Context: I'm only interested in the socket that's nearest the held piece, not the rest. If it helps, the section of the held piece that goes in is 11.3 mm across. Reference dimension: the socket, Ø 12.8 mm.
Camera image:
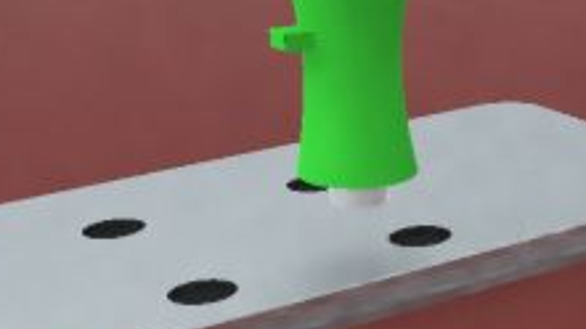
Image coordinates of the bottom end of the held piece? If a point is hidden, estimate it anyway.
[359, 200]

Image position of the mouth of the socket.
[419, 236]

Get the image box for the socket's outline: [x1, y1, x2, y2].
[388, 225, 451, 247]

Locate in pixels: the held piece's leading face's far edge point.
[358, 192]

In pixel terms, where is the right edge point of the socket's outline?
[451, 233]

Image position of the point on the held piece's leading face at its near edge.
[359, 209]

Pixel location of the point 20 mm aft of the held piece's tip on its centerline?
[354, 99]

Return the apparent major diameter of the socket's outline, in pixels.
64

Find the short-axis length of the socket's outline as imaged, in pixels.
21

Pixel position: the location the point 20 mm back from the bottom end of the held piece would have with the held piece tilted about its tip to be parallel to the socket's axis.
[348, 99]

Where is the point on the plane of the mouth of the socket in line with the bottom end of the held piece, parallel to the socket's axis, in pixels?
[363, 243]

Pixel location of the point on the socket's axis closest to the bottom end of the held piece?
[416, 193]

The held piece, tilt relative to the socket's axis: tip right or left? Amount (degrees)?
3° left

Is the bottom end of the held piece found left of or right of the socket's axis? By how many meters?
0.011 m left

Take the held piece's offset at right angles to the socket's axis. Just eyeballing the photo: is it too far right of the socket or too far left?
It's too far left.
